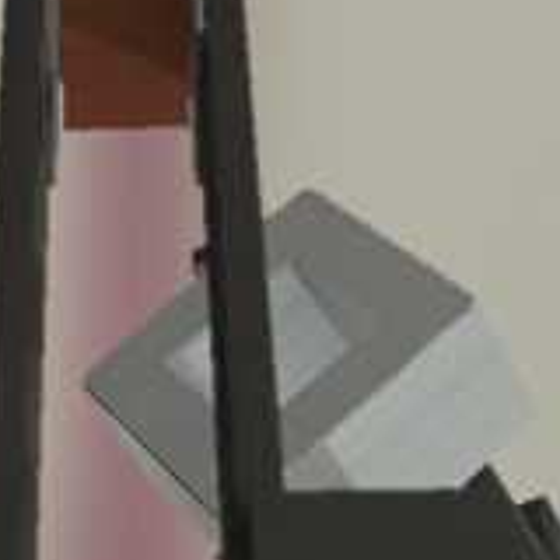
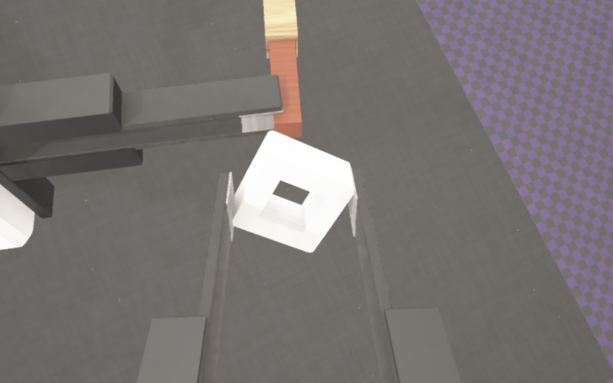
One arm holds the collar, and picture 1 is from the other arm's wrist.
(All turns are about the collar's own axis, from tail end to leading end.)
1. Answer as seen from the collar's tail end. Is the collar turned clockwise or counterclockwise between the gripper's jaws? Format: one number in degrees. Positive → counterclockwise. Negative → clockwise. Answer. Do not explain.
-28
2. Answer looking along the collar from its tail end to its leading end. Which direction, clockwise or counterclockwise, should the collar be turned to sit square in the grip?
Counterclockwise
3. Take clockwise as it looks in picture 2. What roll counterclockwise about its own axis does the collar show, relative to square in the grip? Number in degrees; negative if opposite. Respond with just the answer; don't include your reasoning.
-28
